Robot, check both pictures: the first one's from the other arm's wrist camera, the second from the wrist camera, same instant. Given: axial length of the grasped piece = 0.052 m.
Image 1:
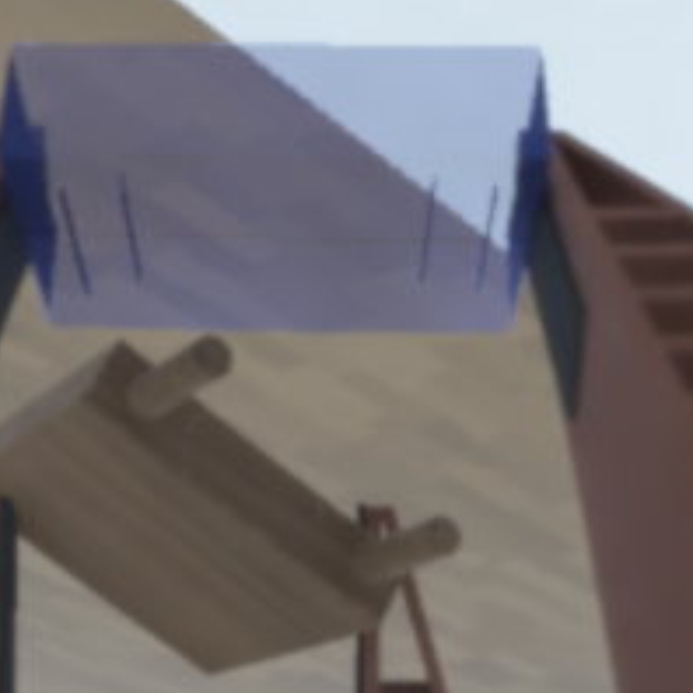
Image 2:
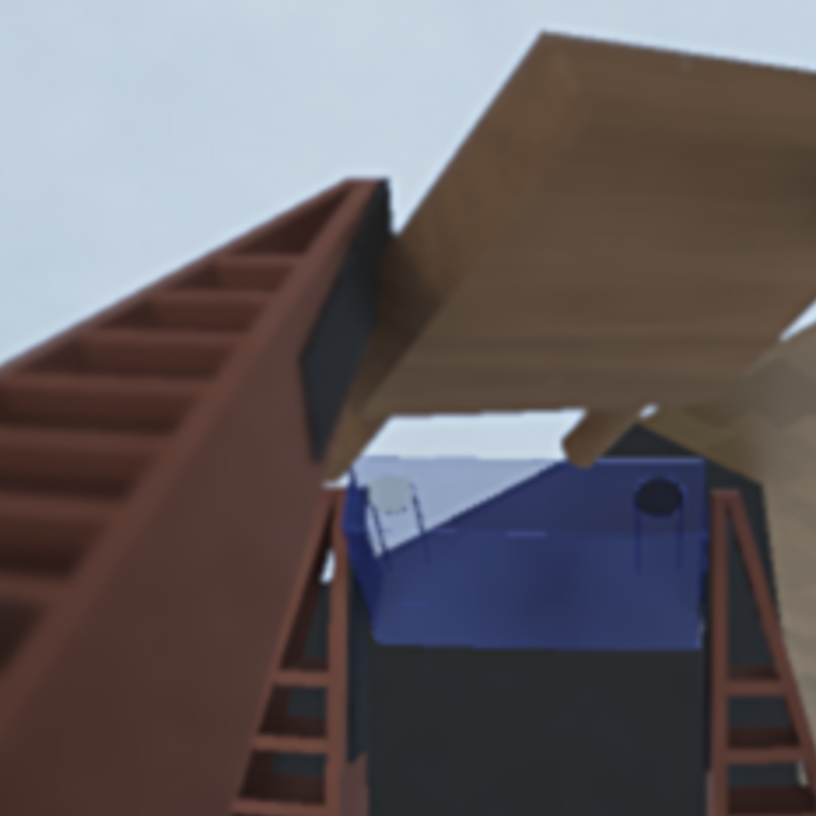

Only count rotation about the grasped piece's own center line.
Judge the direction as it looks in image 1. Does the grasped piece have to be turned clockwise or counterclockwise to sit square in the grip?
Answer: counterclockwise

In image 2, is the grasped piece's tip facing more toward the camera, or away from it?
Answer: away

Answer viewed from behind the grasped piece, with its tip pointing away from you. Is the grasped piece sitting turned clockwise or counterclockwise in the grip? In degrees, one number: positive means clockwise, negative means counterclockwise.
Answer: -27

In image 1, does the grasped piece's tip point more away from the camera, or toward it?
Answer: toward
